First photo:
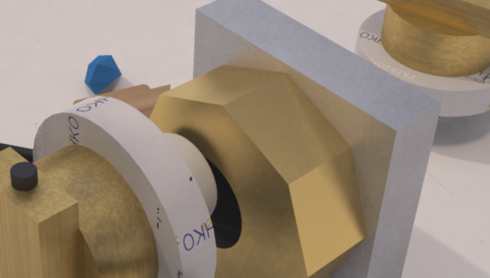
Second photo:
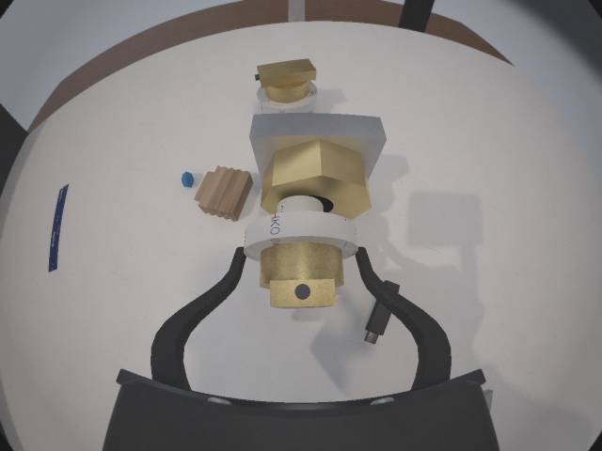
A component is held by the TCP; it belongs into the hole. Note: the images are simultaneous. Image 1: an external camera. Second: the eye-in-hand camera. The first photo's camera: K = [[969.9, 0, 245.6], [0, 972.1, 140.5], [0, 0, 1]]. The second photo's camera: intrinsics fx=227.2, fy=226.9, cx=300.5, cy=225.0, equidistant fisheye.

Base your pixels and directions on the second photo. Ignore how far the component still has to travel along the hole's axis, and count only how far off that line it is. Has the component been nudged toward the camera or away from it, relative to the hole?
Toward it
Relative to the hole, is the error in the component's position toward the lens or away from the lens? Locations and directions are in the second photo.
Toward the lens
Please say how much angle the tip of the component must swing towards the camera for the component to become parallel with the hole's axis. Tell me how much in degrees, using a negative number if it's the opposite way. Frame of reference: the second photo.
1
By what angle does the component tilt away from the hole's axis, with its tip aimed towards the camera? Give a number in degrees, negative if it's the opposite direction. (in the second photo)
-1
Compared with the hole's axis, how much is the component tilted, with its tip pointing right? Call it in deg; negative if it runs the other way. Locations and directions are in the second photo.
-1
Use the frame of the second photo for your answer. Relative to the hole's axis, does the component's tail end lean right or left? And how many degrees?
right, 1°
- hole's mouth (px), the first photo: (204, 200)
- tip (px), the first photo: (185, 175)
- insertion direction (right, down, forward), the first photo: [0.72, -0.39, 0.58]
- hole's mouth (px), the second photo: (309, 207)
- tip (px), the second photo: (299, 206)
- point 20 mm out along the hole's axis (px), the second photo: (309, 241)
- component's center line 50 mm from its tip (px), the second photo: (302, 304)
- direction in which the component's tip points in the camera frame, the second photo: [-0.03, -0.93, 0.37]
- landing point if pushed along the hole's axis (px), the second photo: (299, 202)
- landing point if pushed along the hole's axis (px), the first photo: (192, 171)
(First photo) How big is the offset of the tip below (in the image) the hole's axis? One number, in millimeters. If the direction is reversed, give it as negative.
-7.7
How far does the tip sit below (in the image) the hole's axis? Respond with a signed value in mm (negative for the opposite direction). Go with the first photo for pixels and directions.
-7.7
